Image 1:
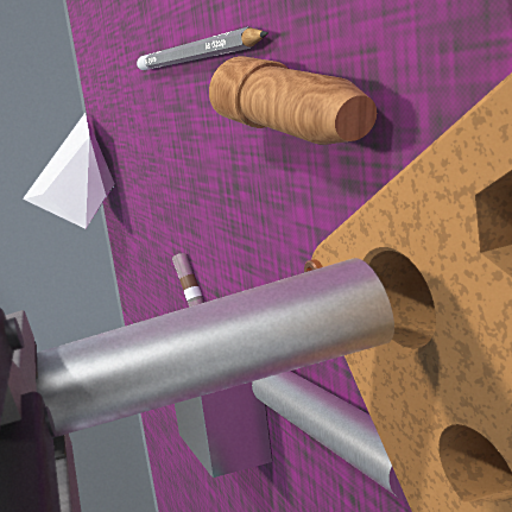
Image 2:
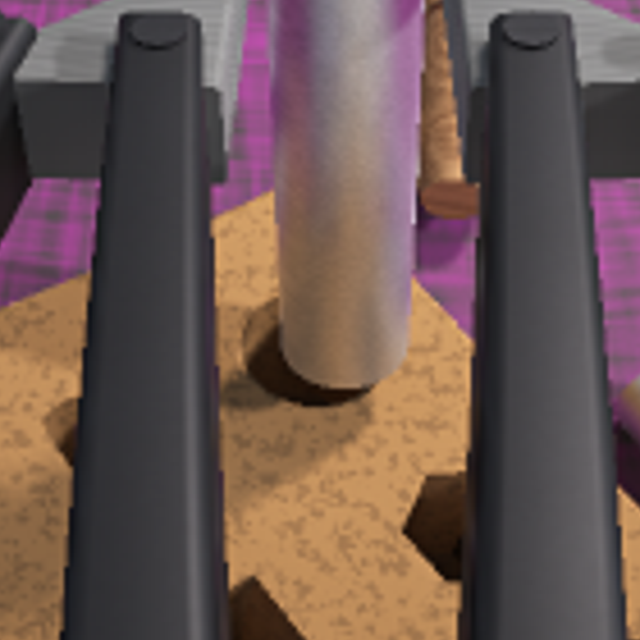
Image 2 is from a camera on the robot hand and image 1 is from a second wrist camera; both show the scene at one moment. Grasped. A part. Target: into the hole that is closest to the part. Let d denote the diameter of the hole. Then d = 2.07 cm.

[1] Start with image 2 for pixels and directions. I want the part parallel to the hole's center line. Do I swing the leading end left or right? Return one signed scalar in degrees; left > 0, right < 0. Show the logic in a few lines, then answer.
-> Leading end at (344, 341)
50 mm back along its center line: (345, 63)
If it were straight, that would be at (399, 109)
The difference has a component of 62.8 px left
At about 8.89 px/mm, that's 62.8 / 8.89 = 7.1 mm
Its rear end leans asin(7.1 / 50) = 8° that way, so its leading end points right
Final answer: 8

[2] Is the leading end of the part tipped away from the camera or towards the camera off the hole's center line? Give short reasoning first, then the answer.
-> If it were straight, the part would be seen about 32° from end-on
It's seen about 40° from end-on
Its rear end leans 40 - 32 = 8° away from the camera, so its leading end points towards the camera
Final answer: Towards

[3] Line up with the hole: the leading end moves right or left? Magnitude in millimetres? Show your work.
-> Leading end at (344, 341), hole at (312, 343)
Gap along the axis ≈ 8.5 mm
Pushed straight in, it lands at (337, 370)
Its miss has a component of 30.3 px right
Scale that way ≈ 6.97 px/mm
Offset = 30.3 / 6.97 = 4.3 mm
Final answer: Left, 4.3 mm

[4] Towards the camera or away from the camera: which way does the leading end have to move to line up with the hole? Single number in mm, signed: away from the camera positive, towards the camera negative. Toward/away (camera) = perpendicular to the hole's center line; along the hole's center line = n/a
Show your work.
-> Image 2: leading end at (344, 341), hole at (312, 343)
Image 1: leading end at (368, 300), hole at (393, 300)
Let g be the gap along the axis, d the offset away from image 2's camera, and s the offset to the right in image 2
s ≈ 4.3 mm
In image 2 it looks 1.2 mm out along the axis: 0.53 g + 0.85 d - 0.02 s = 1.2
In image 1 it looks 4.1 mm out along the axis: 0.84 g + 0.43 d - 0.33 s = 4.1
Solving: g = 8.5 mm, d = -3.8 mm
Final answer: 3.8
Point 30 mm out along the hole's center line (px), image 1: (256, 335)
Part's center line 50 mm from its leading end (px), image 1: (122, 372)
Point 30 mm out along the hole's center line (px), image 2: (336, 226)
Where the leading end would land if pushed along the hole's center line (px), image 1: (408, 290)
